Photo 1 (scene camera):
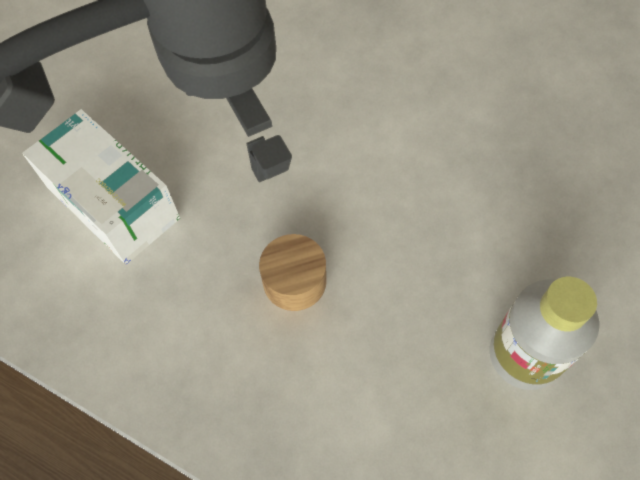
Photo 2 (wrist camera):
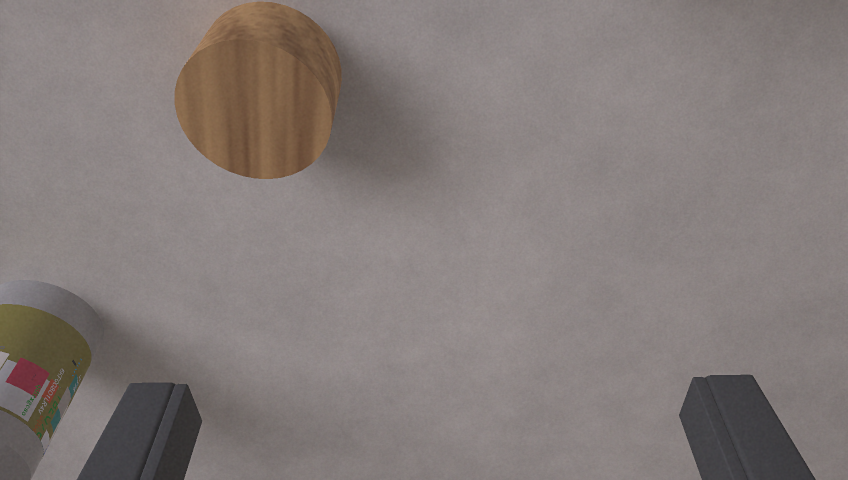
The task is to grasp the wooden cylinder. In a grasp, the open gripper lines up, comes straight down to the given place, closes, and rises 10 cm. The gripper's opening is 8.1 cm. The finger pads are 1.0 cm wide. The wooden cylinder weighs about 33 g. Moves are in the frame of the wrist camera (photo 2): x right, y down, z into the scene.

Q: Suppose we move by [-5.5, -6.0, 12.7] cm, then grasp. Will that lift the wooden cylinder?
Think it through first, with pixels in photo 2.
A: Open fingertips: [166, 149] and [389, 145]
Their height above the table: 0.7 cm
Way in: clear.
The fingers overlap it by 2.4 cm from their tips.
They only catch its edge, so the first finger pushes it aside.
Answer: No
